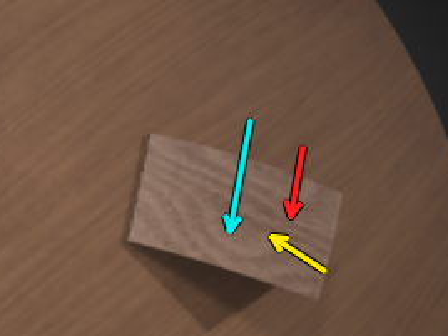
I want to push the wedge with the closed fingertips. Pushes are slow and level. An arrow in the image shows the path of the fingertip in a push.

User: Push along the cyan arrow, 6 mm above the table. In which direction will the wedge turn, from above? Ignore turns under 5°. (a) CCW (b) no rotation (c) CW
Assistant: a

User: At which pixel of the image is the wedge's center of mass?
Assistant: (254, 221)

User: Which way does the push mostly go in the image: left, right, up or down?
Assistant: down

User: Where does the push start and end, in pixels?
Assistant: From (250, 121) to (229, 230)
